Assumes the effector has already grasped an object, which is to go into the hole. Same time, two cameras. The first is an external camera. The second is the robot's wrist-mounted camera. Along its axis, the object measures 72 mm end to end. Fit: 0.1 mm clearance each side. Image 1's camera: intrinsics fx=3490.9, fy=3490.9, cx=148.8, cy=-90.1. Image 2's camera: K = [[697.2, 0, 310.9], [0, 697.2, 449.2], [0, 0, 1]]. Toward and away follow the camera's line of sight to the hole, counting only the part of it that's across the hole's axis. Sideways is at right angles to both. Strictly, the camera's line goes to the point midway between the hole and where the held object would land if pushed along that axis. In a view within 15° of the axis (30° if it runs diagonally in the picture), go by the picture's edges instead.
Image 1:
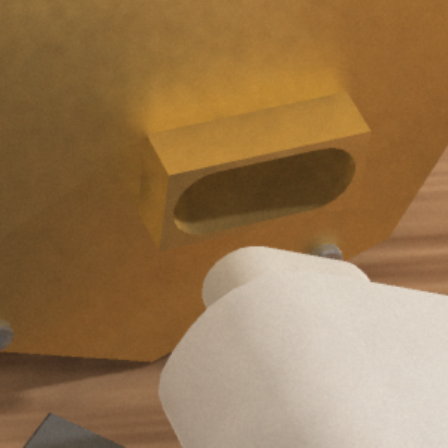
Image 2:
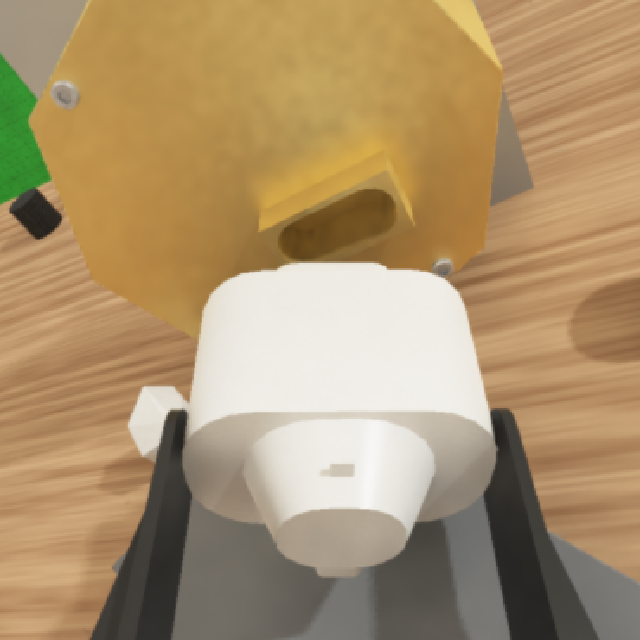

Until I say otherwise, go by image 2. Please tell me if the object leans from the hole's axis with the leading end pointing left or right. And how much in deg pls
0.0 degrees

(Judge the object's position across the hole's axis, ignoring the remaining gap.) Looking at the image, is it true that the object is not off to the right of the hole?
Yes

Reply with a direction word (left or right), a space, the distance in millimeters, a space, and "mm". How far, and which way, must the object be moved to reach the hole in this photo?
right 2 mm

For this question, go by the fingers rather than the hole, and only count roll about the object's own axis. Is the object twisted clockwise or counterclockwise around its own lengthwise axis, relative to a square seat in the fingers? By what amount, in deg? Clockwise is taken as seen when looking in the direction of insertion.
0.0 degrees

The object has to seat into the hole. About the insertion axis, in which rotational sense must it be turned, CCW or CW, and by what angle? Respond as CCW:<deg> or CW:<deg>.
CCW:27.7

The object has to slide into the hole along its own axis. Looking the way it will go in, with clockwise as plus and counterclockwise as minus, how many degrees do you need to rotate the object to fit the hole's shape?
-27.7°

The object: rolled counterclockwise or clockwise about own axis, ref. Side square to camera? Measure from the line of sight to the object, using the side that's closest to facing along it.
clockwise

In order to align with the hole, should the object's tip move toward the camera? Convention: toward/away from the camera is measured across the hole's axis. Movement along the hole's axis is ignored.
yes
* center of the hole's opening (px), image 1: (265, 191)
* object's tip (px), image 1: (282, 283)
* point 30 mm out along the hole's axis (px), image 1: (341, 323)
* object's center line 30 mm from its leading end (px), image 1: (360, 421)
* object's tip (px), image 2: (331, 285)
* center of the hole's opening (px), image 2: (336, 229)
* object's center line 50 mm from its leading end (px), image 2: (337, 443)
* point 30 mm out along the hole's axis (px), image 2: (340, 304)
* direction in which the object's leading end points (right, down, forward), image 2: [0.00, -0.76, 0.65]
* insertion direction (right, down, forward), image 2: [0.00, -0.76, 0.65]
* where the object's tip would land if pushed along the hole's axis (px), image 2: (330, 246)
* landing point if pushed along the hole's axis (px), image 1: (242, 212)

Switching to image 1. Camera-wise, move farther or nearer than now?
Nearer

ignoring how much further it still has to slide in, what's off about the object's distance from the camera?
it's too far
